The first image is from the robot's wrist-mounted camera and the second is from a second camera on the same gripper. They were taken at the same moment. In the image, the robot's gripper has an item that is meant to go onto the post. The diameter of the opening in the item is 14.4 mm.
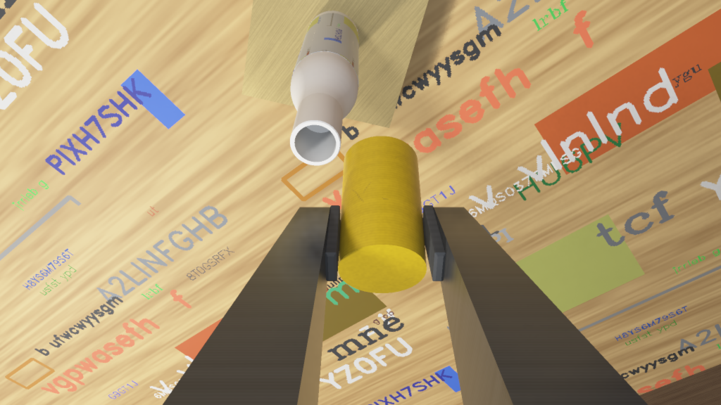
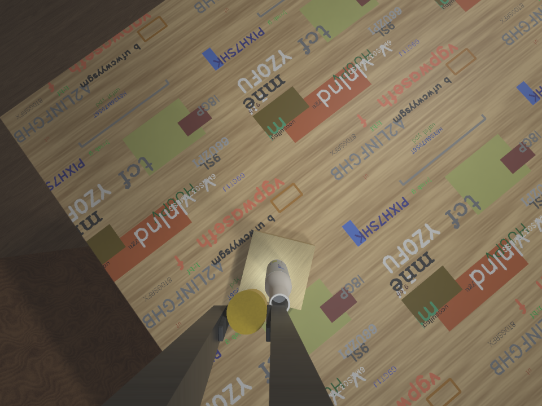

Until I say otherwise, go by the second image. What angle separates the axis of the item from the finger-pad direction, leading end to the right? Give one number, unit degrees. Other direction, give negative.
-1.0

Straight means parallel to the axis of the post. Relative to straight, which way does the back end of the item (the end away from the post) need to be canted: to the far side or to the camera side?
Far side

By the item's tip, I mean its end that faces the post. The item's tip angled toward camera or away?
away

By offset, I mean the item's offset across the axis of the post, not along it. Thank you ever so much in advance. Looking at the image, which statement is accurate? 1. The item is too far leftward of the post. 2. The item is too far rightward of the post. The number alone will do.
1
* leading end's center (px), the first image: [380, 162]
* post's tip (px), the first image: [315, 143]
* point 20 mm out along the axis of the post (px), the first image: [308, 186]
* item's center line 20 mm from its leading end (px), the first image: [381, 229]
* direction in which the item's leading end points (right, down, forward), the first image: [0.02, -0.76, 0.65]
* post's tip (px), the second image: [279, 304]
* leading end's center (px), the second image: [251, 305]
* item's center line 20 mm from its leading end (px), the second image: [248, 309]
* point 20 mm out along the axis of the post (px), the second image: [280, 319]
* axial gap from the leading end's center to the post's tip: 6.3 mm
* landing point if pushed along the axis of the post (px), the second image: [252, 301]
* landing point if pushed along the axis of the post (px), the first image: [379, 150]

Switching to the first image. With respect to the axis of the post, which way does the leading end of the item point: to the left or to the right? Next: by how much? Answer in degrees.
0.1° right

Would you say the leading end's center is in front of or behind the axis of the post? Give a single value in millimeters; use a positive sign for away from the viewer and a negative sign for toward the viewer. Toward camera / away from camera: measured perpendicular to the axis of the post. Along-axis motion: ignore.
0.9

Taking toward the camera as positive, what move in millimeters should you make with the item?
0.9 mm

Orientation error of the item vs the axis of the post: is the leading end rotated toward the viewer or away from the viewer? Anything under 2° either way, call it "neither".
toward
